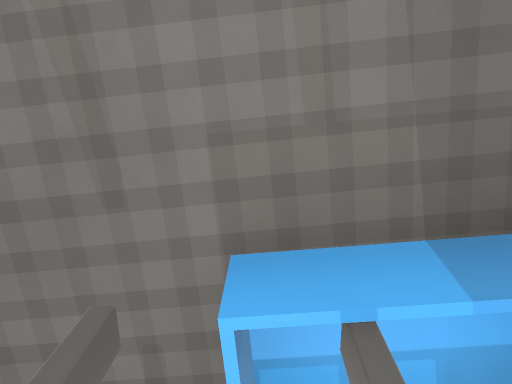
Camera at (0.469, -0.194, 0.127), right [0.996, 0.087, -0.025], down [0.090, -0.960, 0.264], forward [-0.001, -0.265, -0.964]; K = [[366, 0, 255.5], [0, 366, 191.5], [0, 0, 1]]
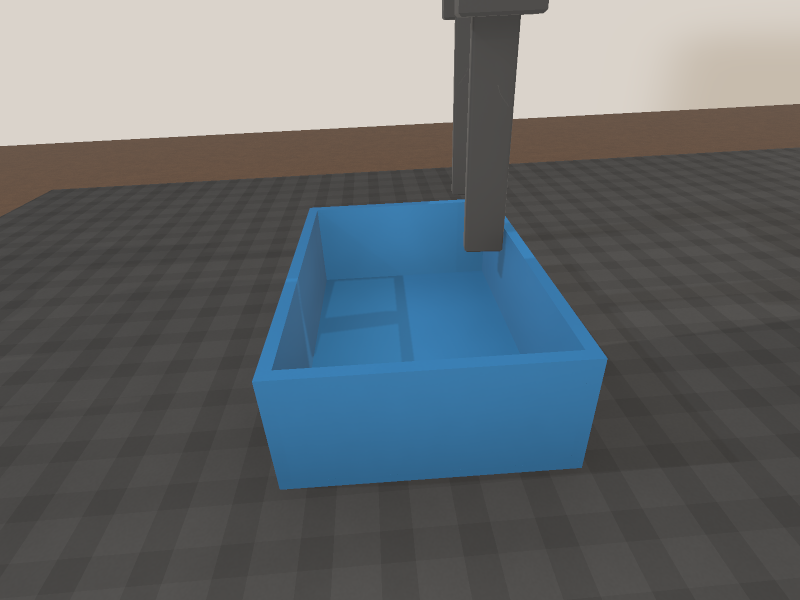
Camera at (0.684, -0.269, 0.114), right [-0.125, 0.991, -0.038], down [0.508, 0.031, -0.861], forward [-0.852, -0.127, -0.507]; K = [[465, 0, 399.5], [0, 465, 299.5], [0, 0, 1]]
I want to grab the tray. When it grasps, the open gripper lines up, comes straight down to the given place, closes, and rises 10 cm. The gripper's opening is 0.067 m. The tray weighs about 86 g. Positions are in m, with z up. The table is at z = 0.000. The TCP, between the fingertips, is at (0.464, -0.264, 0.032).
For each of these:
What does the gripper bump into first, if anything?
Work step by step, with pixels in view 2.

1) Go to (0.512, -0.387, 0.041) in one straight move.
Path of the gripper's tip: (472, 216) to (181, 234)
Height above the table: 0.032 m to 0.041 m
After 0.066 m, a finger hits the tray at (303, 254).
Answer: The tray
